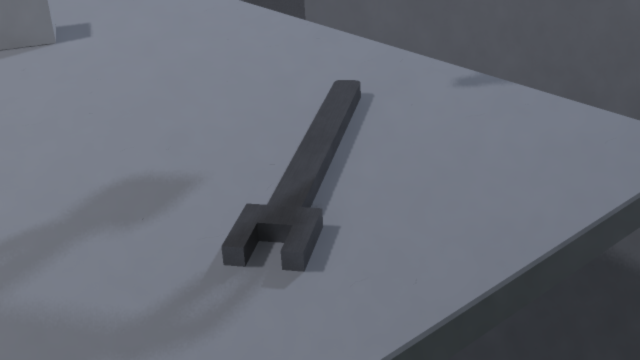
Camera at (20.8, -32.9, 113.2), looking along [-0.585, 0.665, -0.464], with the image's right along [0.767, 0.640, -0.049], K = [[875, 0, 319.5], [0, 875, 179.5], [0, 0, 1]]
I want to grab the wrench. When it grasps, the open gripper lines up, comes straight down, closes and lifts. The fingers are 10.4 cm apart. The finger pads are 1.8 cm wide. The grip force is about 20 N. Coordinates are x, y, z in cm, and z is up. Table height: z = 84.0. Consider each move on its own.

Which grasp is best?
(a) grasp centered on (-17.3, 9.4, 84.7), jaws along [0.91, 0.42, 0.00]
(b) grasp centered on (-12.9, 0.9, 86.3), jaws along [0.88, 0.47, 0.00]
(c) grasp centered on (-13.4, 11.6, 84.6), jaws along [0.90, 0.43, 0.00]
(a)

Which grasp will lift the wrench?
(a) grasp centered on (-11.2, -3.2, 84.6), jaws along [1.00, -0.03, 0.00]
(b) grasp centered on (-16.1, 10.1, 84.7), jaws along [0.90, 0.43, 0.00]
(b)

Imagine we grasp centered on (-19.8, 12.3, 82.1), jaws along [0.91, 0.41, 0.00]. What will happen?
A finger hits the table on the way in.

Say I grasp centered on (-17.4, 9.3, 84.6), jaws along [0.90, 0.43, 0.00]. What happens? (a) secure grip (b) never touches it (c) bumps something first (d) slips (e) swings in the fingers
a

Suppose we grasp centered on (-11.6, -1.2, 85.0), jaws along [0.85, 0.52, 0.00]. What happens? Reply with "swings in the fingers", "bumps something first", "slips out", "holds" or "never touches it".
swings in the fingers

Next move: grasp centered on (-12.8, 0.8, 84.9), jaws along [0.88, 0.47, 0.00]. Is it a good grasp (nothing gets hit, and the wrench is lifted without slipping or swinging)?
No
